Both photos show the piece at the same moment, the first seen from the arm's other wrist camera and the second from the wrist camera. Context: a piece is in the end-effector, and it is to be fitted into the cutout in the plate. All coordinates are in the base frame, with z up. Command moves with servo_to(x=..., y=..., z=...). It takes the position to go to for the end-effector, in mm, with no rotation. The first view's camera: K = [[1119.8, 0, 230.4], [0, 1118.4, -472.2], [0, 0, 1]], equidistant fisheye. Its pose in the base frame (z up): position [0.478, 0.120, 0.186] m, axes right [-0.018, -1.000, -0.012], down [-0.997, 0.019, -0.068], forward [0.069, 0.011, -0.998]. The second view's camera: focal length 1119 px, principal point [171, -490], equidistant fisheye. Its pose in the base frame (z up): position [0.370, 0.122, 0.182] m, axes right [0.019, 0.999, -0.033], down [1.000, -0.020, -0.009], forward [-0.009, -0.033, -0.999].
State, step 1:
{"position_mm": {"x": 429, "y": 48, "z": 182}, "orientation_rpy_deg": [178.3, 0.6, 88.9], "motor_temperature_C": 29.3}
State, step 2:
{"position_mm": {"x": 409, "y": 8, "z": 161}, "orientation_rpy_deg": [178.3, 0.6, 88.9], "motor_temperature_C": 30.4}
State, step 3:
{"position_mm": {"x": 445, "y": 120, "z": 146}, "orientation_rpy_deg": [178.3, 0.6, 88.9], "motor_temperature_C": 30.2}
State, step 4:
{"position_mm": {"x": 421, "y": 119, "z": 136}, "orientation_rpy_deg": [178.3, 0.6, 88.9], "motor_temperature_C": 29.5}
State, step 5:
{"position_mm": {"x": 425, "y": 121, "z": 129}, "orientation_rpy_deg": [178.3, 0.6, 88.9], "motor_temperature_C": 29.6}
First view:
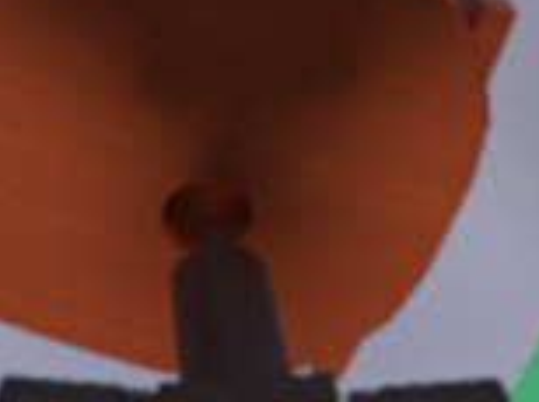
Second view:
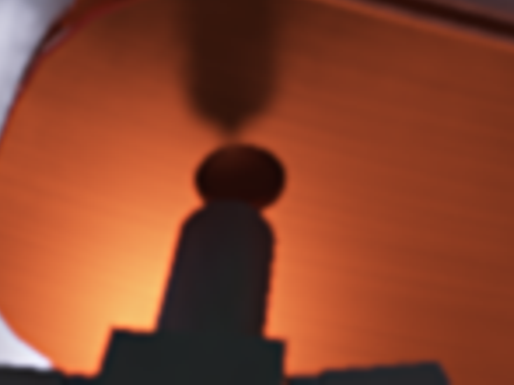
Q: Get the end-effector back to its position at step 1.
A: servo_to(x=429, y=48, z=182)

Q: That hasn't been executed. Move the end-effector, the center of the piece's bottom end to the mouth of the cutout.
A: servo_to(x=425, y=122, z=120)

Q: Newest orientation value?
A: [178.3, 0.6, 88.9]

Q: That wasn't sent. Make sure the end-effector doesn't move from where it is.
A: servo_to(x=425, y=121, z=129)
